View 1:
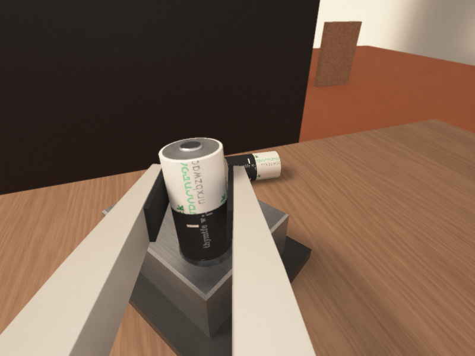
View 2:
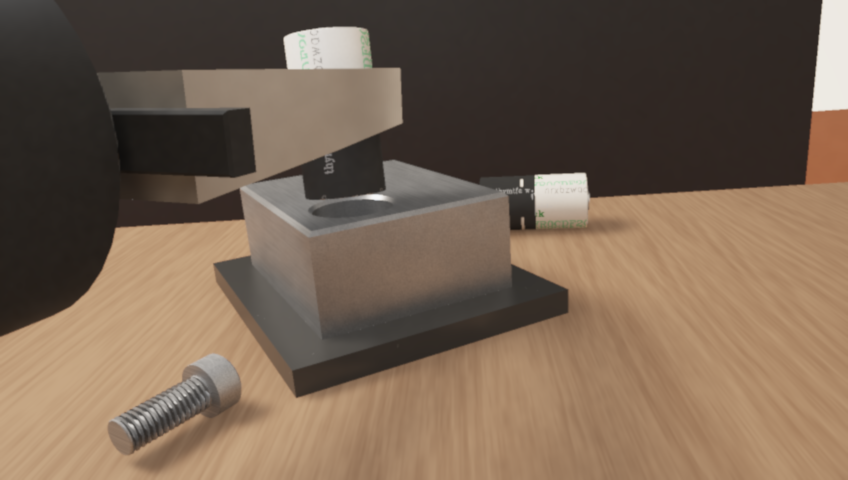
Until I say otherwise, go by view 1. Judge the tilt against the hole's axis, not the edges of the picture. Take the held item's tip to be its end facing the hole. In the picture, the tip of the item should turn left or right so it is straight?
left
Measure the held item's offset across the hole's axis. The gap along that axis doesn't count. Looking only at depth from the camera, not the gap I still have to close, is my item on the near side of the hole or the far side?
It's on the near side.
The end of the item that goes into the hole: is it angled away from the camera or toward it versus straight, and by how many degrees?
Toward the camera, 7°
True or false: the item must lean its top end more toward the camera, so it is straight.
True
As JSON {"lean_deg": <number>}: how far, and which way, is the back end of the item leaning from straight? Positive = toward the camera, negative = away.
{"lean_deg": -7}
